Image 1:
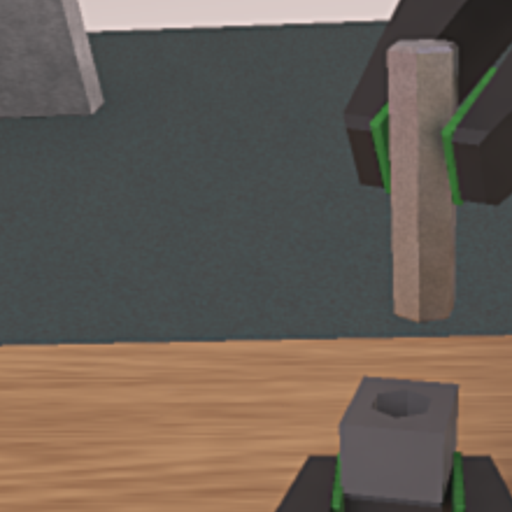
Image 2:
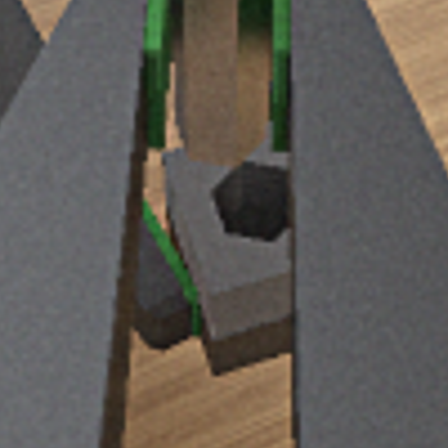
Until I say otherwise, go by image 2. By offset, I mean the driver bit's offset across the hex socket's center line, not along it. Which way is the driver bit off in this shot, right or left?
It's off to the left.
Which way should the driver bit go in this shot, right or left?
It should go right.
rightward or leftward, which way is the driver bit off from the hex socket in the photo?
leftward
